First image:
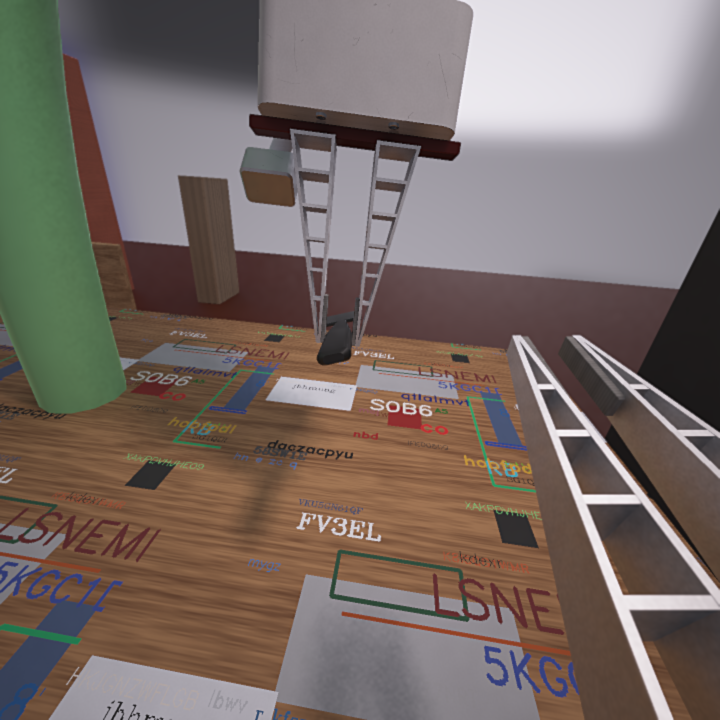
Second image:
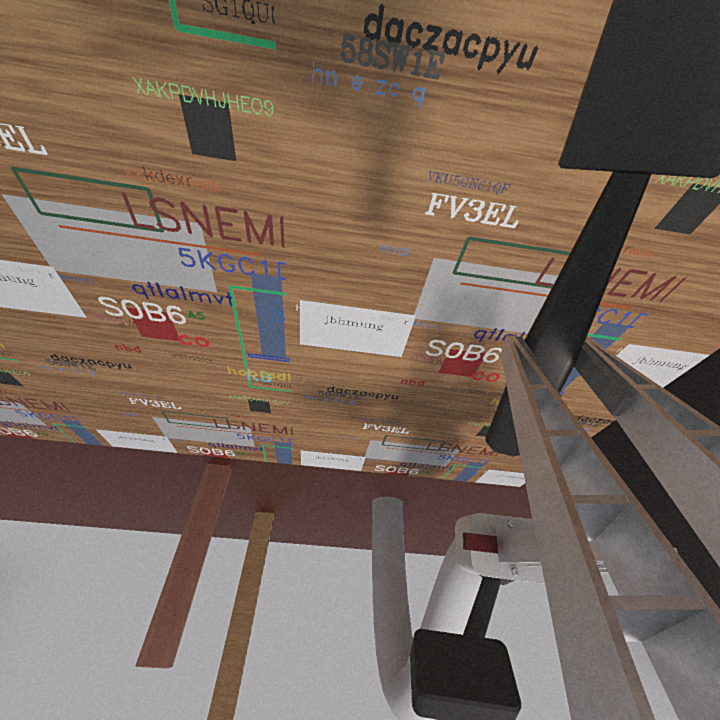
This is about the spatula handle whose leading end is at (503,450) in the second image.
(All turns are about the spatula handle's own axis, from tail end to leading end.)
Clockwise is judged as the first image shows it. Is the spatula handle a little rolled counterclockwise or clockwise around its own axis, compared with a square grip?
Counterclockwise
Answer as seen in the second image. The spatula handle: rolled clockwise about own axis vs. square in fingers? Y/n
Yes
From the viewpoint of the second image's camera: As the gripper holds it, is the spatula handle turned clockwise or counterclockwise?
Clockwise
